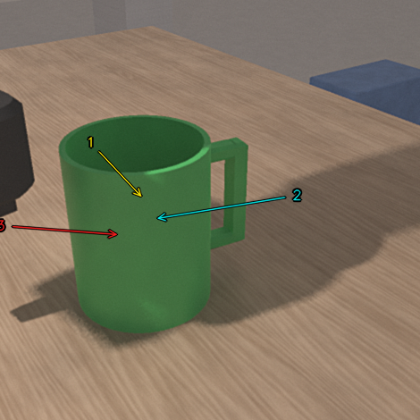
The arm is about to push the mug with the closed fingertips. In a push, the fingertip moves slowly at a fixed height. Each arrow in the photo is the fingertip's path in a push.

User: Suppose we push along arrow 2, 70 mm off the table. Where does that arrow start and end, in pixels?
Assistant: From (285, 197) to (158, 218)

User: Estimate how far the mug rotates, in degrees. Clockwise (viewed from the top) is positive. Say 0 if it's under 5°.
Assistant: 32
